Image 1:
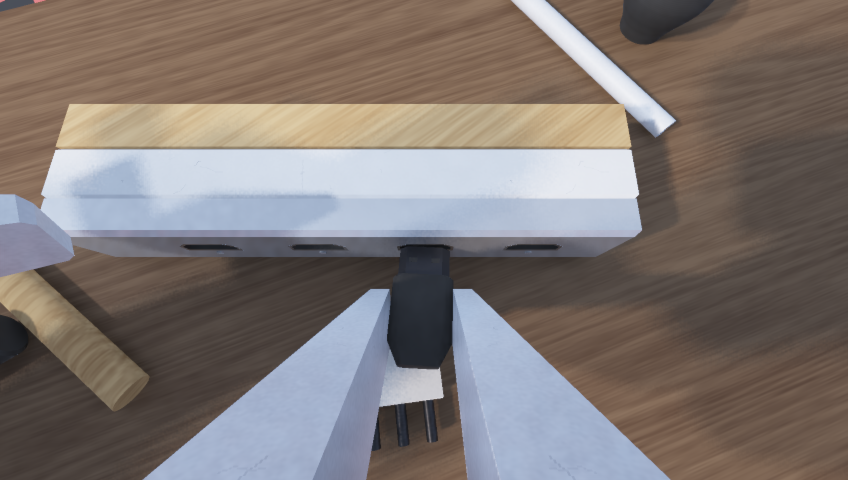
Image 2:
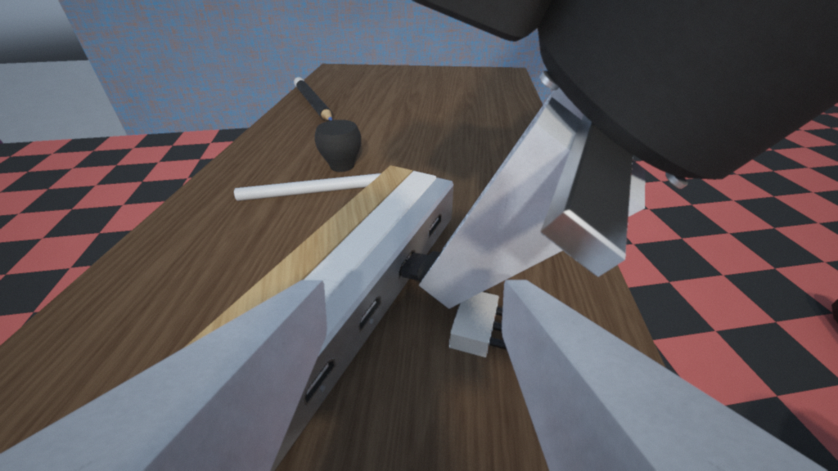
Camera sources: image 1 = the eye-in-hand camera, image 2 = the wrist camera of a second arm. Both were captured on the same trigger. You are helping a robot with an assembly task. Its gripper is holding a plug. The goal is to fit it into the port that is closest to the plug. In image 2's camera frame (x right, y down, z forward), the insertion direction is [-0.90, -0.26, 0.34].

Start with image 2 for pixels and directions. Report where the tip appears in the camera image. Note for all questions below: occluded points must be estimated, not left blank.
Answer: (408, 263)
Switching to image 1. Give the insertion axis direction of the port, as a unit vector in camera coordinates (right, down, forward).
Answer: [0.00, -0.96, 0.27]
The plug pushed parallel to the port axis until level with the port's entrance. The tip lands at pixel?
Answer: (425, 247)
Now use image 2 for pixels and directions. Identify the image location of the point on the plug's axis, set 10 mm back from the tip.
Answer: (428, 266)
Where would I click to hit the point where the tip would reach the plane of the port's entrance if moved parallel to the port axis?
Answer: (407, 262)
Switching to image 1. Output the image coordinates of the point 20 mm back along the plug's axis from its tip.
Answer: (420, 318)
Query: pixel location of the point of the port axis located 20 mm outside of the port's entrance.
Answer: (425, 318)
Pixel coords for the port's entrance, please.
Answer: (425, 247)
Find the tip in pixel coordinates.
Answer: (425, 250)
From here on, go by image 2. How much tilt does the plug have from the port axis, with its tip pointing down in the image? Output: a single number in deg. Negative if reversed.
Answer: 6
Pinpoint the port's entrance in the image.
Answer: (406, 262)
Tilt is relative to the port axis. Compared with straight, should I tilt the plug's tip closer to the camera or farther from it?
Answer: Closer to the camera.
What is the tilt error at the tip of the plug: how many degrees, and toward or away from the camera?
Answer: 11° away from the camera
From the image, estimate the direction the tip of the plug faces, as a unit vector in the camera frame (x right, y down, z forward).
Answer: [-0.86, -0.11, 0.50]
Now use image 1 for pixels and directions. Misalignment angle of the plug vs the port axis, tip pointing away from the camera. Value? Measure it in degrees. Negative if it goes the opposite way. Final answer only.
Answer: 12
